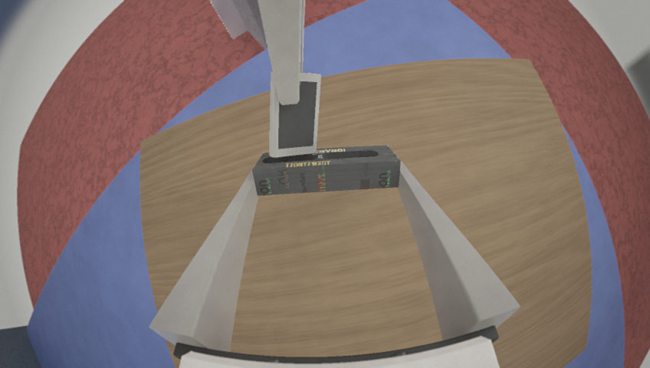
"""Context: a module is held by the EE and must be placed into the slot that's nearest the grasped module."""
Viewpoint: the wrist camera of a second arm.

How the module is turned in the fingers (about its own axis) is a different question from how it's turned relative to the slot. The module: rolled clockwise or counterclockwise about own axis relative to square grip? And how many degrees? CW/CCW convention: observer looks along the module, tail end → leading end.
Counterclockwise, 29.9°
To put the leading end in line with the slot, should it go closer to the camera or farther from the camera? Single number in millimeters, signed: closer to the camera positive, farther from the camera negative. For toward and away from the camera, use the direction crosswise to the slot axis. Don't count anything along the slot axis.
1.4
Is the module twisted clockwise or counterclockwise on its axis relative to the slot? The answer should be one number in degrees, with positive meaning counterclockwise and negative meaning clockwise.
30.1
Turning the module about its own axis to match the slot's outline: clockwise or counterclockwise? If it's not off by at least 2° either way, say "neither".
Clockwise
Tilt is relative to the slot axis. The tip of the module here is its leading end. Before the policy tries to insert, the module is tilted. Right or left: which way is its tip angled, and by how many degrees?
Left, 8.0 degrees
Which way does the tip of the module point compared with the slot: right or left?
Left
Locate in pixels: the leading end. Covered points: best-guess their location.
[293, 153]
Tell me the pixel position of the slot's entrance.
[290, 158]
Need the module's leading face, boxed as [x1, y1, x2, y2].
[269, 150, 315, 157]
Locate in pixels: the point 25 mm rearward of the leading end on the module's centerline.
[294, 114]
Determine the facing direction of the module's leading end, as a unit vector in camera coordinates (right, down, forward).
[-0.07, 0.90, 0.43]
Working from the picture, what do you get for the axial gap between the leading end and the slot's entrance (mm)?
2.3 mm
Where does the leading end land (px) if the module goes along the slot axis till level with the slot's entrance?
[293, 157]
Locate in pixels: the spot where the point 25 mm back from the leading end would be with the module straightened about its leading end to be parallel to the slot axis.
[289, 114]
